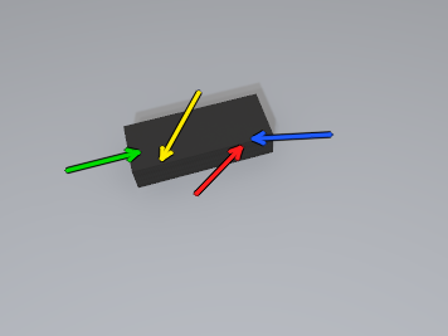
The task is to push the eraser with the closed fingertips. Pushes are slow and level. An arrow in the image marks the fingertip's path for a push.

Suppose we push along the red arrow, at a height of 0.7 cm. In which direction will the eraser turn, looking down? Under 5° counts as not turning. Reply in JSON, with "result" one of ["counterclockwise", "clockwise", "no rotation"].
{"result": "counterclockwise"}
